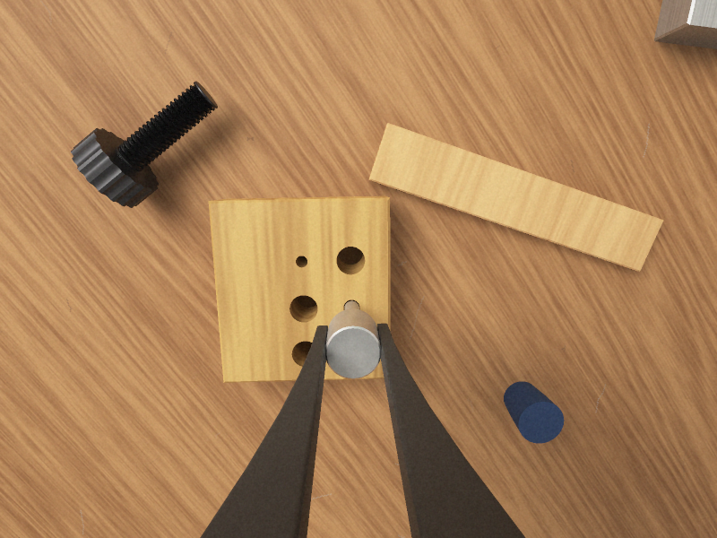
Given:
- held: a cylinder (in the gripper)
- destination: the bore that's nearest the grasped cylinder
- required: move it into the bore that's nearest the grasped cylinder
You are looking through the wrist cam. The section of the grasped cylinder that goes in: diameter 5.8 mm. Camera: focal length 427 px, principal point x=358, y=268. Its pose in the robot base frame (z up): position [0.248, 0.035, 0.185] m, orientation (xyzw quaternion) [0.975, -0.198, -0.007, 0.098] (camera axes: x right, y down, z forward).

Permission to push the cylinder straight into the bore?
Yes. It's lined up and straight, so guide it straight in.

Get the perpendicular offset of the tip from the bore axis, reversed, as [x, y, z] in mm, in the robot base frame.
[0.0, 0.1, 0.0]

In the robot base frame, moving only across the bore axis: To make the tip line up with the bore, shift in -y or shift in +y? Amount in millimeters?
+y, 0.1 mm

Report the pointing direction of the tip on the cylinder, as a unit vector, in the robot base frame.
[0.00, 0.00, -1.00]
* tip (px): x=351, y=308
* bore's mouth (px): x=351, y=307
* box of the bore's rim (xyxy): [343, 299, 359, 315]
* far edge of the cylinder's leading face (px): x=352, y=315
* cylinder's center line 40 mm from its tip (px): x=353, y=346
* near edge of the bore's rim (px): x=351, y=299
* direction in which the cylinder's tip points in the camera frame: [-0.02, -0.19, 0.98]
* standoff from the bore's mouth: 0.2 mm
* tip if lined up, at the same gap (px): x=351, y=307
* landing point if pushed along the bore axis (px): x=351, y=308
